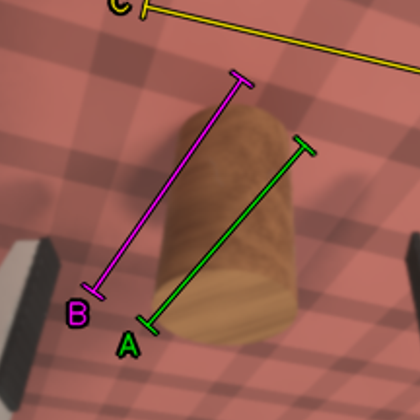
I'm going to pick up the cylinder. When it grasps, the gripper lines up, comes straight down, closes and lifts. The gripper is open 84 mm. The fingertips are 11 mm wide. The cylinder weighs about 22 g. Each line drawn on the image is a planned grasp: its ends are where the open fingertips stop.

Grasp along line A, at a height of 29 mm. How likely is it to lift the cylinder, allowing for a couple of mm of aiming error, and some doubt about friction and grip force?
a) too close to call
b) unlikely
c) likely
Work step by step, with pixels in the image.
Open fingertips: (147, 325) and (304, 145)
Way in: clear.
The fingers overlap it by 20 mm from their tips.
Width at the pads: 30 mm
Once gripped, the pads press on it head-on.
Weight: about 22 g
Center of mass: (230, 218), 0 mm horizontally from the middle of where it's gripped
The pads can hold that.
Answer: c
